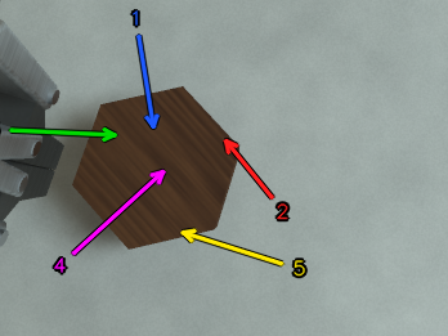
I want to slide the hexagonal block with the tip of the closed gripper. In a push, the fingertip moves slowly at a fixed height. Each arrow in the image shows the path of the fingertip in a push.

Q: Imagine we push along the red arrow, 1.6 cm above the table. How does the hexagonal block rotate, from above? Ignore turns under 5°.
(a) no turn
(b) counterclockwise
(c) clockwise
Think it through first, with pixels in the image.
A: The push goes from (271, 197) to (225, 140).
In the image, it goes mostly up.
The center of mass is at (162, 169).
The push's line passes right of the center of mass.
Pushing up, right of the center of mass, turns it counterclockwise.
Answer: b
